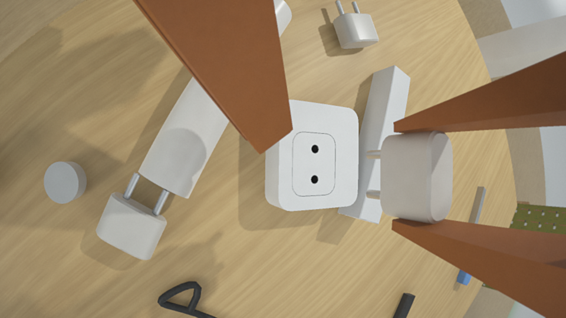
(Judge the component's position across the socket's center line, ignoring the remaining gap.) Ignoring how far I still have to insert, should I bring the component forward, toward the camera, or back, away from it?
I should bring it forward.
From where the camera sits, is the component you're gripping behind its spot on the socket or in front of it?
Behind
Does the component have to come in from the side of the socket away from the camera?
Yes
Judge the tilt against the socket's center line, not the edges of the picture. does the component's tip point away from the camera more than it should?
no
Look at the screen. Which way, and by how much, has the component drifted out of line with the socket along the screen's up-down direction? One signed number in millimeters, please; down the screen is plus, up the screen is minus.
+4 mm
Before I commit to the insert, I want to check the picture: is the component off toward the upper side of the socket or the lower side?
It's off toward the lower side in the picture.
